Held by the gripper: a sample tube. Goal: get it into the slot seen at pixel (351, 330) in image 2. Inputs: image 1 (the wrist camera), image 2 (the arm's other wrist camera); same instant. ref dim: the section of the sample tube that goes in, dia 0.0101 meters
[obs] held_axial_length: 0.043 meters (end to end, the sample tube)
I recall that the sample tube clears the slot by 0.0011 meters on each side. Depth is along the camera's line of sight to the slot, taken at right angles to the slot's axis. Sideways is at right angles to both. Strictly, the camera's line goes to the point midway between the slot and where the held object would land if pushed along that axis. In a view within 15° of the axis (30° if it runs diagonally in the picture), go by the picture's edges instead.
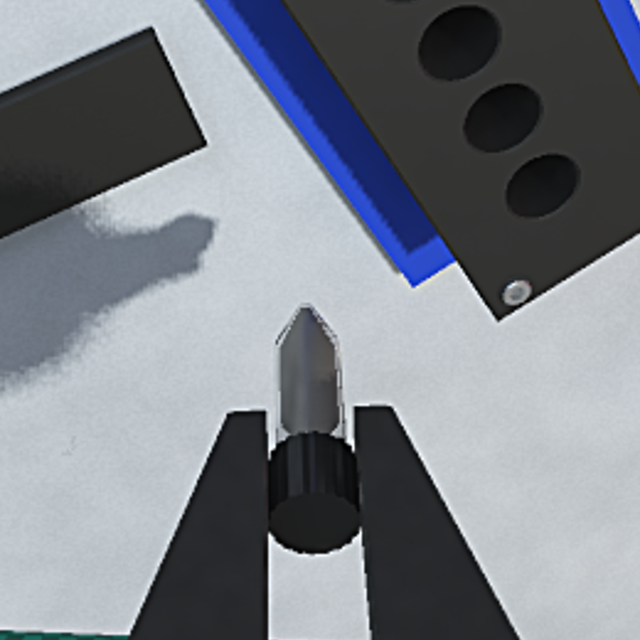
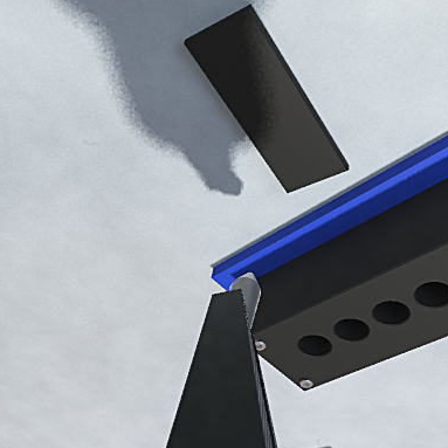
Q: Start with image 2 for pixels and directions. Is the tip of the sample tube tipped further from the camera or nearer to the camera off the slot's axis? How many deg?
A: further, 14.2°

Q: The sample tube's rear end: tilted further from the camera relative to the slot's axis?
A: no

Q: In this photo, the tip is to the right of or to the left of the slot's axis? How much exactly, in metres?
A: left, 0.0360 m

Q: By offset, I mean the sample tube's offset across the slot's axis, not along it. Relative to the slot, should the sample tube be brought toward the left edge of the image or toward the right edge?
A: It should be brought toward the right edge.

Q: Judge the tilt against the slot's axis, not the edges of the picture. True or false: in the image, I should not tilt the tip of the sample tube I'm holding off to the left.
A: False

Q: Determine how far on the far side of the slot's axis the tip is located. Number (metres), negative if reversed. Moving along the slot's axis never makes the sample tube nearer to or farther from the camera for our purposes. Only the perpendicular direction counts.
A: -0.0244

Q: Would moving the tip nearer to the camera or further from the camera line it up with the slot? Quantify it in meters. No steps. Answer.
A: further, 0.0244 m
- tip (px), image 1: (305, 308)
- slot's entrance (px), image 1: (503, 119)
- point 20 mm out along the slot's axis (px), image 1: (559, 194)
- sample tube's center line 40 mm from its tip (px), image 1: (313, 504)
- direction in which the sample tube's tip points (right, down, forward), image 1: [-0.02, -0.57, 0.82]
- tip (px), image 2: (250, 275)
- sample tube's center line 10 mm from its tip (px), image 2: (245, 291)
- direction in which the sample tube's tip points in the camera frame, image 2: [0.20, -0.41, 0.89]
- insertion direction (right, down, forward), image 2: [0.14, -0.63, 0.76]
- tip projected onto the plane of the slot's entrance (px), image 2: (250, 274)
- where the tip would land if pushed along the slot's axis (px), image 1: (304, 307)
